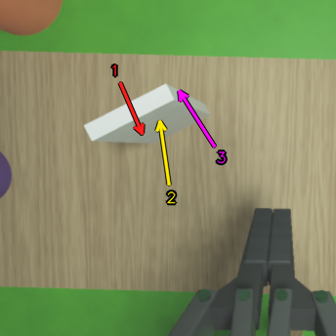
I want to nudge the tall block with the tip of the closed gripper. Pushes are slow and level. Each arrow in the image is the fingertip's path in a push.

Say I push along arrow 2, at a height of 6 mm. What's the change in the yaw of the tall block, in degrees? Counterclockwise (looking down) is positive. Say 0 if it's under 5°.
-37

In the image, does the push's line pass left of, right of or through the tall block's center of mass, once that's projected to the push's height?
Left of it

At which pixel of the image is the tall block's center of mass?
(158, 119)

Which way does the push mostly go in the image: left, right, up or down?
up

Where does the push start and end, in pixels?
From (169, 184) to (160, 122)
